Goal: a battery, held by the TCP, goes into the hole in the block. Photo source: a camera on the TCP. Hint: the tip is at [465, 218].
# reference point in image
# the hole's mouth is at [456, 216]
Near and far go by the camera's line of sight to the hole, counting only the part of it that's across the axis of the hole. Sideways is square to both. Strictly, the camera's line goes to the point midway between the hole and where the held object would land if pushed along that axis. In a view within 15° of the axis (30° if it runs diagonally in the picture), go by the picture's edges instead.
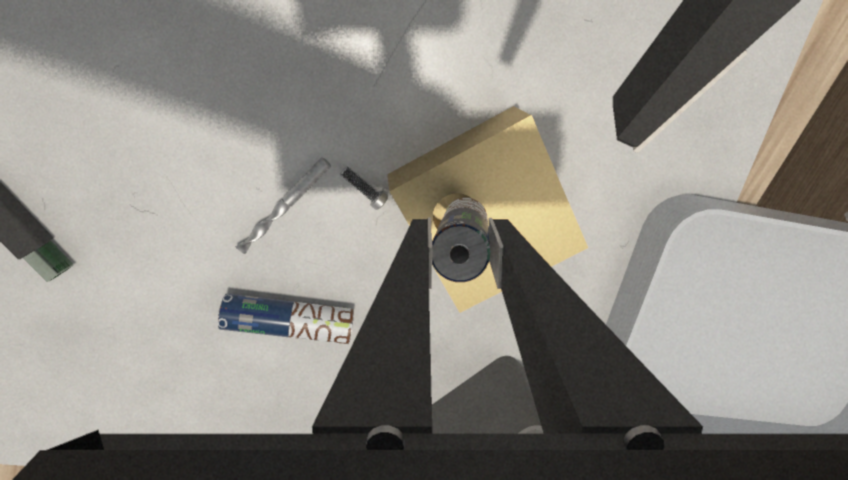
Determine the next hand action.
Tilt the battery's rear end 6° right and 14° away from the camera, pivoting on its tip. Move the battery 3.2 mm left and 1.9 mm away from the camera. Then guide it straight in.
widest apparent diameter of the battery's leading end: 43 px
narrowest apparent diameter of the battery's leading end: 42 px
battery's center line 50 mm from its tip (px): [461, 243]
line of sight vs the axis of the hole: 21°
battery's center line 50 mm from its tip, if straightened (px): [491, 269]
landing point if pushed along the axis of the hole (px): [460, 209]
